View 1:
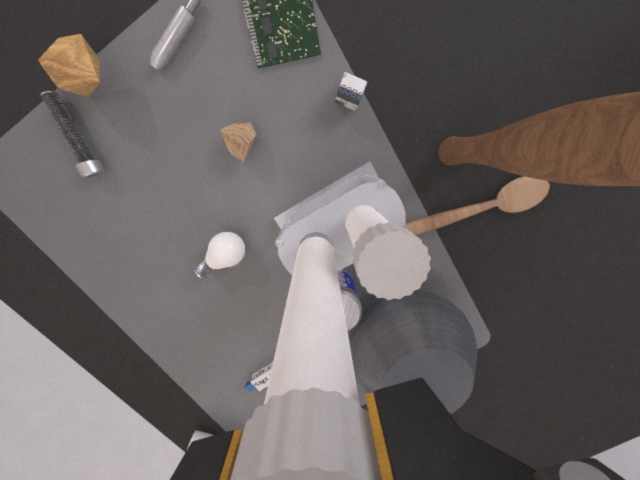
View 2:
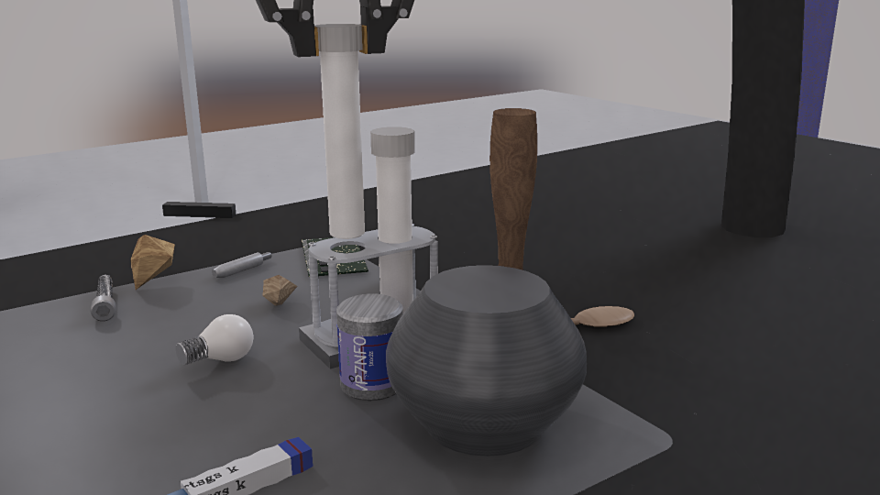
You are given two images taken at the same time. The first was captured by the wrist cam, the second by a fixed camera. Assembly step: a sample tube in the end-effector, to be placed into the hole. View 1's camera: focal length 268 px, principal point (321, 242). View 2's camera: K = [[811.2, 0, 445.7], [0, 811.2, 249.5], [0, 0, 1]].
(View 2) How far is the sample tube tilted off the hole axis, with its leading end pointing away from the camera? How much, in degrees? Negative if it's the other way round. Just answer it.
0
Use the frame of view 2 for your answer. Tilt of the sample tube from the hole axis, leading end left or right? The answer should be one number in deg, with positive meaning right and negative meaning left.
0
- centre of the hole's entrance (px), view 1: (316, 249)
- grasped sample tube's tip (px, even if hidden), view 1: (315, 253)
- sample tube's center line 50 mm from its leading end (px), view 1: (314, 296)
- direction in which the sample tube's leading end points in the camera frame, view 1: [-0.01, -0.30, 0.95]
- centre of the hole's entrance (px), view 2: (348, 247)
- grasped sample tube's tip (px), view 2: (347, 234)
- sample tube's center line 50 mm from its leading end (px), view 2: (343, 151)
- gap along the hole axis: 8 mm
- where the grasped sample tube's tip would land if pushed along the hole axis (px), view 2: (348, 246)
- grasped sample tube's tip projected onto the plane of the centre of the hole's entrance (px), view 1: (315, 249)
